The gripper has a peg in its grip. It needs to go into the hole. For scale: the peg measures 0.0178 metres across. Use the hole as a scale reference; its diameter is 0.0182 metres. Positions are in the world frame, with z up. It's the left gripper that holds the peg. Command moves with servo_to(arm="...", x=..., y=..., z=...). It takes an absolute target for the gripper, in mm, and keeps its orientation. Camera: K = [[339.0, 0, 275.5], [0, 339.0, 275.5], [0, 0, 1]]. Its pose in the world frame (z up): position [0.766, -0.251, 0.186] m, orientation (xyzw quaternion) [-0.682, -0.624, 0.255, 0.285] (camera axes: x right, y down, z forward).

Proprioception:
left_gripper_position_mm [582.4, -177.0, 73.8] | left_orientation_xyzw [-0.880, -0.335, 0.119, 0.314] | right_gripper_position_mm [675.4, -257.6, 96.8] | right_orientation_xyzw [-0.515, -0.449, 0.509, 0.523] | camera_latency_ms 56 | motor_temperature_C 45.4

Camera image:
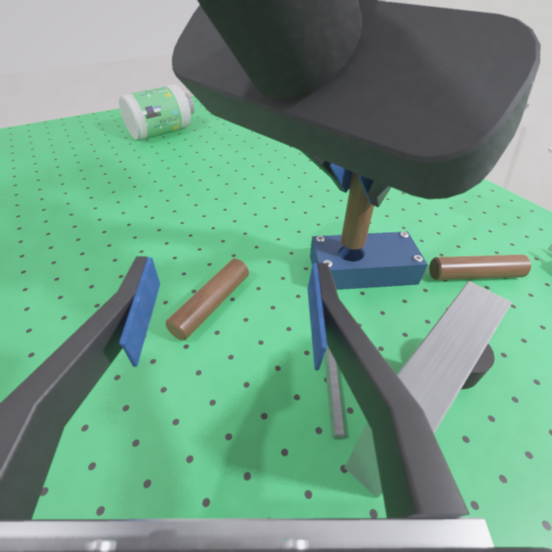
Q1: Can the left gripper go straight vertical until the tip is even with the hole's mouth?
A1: servo_to(arm="left", x=582.4, y=-177.0, z=64.6)
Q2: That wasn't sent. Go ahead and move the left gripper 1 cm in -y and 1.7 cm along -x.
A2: servo_to(arm="left", x=565.4, y=-187.0, z=73.8)
